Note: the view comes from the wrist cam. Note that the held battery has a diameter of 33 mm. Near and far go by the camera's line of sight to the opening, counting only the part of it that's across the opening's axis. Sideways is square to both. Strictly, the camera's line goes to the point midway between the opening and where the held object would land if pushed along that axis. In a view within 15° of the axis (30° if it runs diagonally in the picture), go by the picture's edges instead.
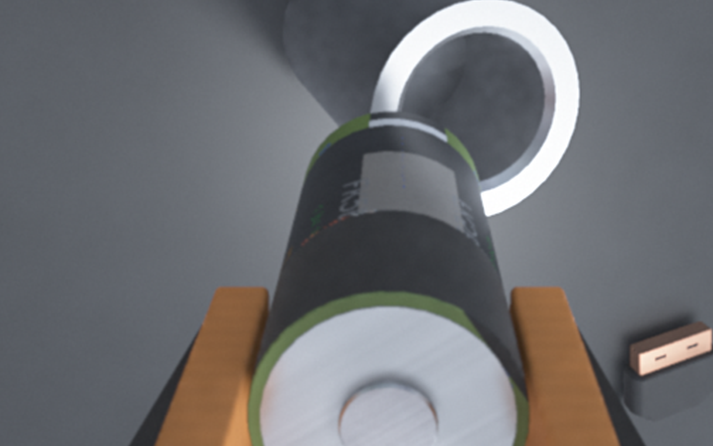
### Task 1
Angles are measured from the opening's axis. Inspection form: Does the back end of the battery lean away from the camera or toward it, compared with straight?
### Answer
The back end leans 14° toward the camera.
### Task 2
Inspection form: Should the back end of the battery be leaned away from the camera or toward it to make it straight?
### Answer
The back end should be leaned 14° away from the camera.
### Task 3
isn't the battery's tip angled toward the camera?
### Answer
no
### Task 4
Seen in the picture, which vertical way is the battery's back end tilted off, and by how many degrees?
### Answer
Down, 14°
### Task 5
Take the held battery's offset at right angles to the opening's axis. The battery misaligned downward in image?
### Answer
Yes
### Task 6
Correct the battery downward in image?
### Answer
No
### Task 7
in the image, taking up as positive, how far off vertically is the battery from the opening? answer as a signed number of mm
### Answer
-24 mm
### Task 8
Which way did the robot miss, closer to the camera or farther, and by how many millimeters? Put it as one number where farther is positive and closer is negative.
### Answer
-11 mm
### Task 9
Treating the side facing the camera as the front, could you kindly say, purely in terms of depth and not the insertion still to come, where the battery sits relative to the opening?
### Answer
In front of it
